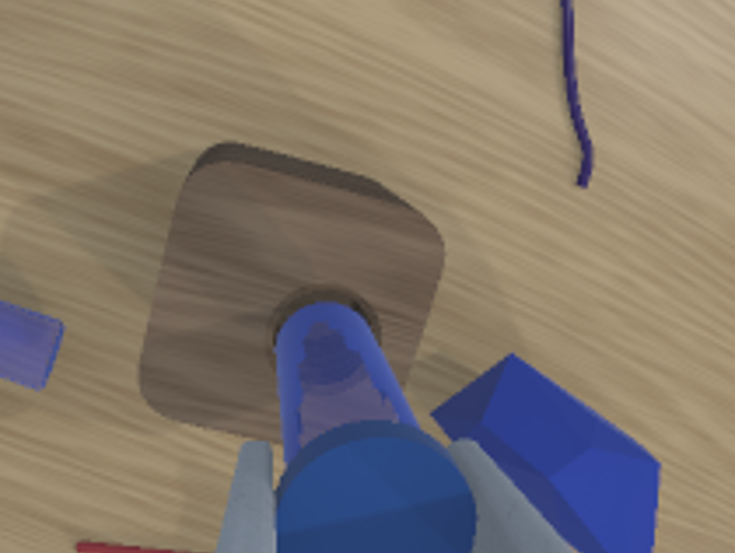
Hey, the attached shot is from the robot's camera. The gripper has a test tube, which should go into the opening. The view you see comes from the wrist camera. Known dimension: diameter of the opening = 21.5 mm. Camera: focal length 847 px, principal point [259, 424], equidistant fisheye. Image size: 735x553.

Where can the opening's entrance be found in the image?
[323, 340]
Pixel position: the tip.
[325, 349]
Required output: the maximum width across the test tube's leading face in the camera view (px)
89
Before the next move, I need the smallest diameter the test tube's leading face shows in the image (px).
85
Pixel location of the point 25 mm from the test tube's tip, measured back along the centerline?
[336, 387]
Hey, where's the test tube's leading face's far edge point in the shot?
[338, 389]
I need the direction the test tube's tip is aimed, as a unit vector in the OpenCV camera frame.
[-0.01, -0.36, 0.93]
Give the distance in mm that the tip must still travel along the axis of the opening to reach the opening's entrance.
6 mm
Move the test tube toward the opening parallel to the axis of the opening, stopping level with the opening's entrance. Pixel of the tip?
[322, 340]
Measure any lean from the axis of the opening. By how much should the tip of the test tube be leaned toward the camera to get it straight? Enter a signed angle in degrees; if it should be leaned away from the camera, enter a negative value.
2.2°
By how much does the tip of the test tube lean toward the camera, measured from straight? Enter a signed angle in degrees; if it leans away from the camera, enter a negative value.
-2.2°
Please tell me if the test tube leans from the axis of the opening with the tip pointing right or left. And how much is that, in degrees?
0.5° right
